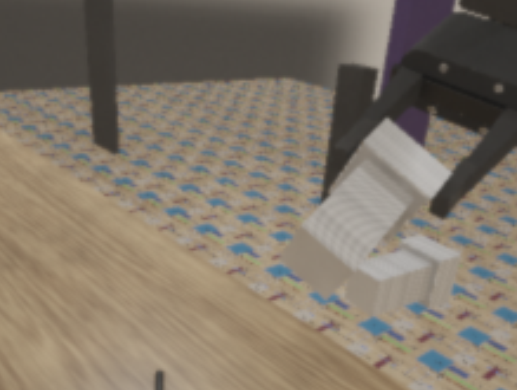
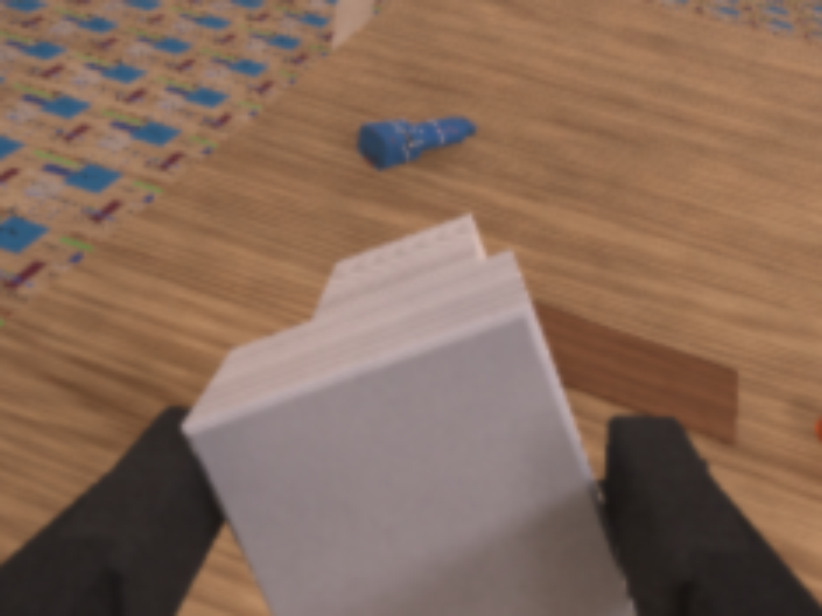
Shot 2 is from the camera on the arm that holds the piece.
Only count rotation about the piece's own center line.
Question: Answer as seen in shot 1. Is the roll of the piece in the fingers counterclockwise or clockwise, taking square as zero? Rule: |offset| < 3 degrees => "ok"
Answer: clockwise
